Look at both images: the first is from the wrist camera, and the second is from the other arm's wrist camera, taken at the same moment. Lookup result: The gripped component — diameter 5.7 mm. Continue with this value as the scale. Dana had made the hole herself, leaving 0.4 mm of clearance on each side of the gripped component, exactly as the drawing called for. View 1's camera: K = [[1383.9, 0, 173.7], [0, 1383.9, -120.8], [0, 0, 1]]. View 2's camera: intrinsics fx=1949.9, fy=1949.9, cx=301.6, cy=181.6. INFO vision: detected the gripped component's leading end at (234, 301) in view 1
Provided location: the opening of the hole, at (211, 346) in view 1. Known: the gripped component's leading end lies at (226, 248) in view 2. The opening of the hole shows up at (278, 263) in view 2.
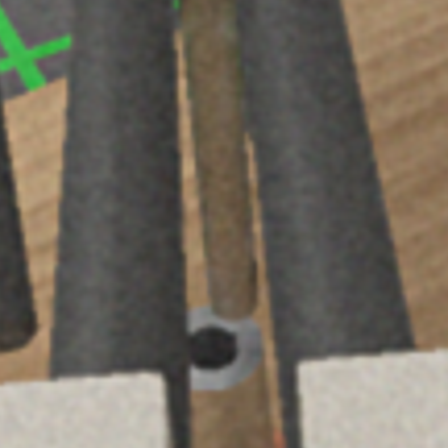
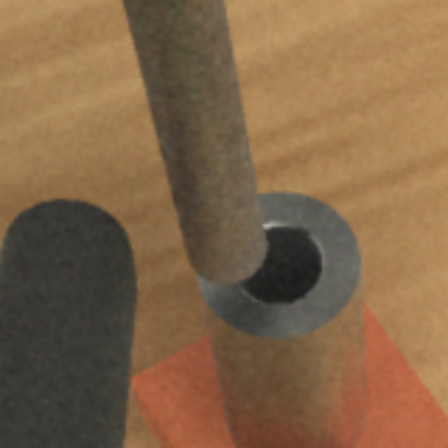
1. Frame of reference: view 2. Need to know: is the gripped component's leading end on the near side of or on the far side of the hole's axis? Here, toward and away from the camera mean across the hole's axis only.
near side
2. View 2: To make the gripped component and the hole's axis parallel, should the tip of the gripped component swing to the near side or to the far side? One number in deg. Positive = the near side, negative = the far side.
0
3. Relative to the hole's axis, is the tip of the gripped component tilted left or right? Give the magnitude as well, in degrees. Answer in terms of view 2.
1° right
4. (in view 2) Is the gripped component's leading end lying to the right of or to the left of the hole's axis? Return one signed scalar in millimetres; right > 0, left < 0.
-3.5
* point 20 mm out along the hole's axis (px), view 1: (193, 220)
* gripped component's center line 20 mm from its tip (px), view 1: (222, 170)
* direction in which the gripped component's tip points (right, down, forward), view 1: [0.09, 0.85, 0.52]
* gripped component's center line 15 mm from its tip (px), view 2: (203, 136)
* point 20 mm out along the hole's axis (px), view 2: (260, 118)
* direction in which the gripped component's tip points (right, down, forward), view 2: [0.07, 0.50, 0.86]
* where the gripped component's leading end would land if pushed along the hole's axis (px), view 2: (232, 281)
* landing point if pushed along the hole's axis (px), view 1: (237, 332)
